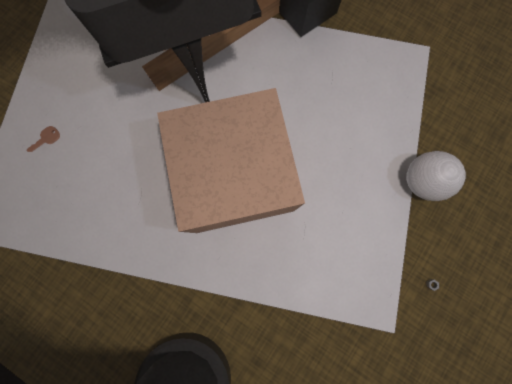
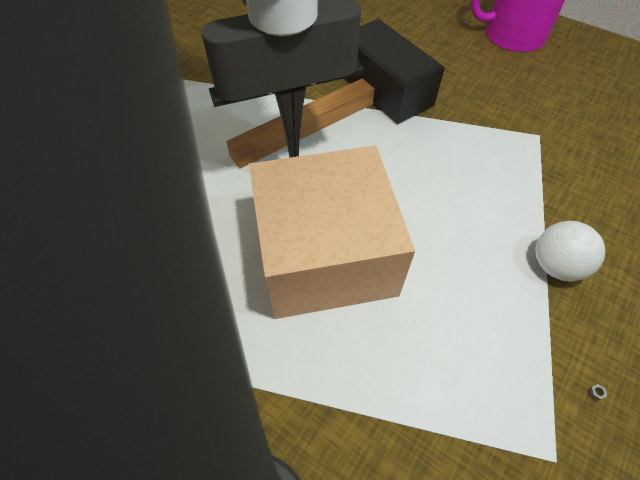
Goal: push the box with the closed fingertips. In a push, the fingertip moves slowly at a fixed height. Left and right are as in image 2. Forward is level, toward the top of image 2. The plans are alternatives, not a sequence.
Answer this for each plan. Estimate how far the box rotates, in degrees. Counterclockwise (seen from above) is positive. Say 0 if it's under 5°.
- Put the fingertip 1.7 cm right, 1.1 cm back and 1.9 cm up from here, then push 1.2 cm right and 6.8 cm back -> 0
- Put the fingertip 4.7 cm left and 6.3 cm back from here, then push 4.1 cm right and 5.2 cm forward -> -25
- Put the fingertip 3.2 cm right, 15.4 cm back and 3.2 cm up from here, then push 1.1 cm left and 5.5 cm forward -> -9
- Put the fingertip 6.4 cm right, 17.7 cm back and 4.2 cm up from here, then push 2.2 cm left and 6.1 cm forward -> 0
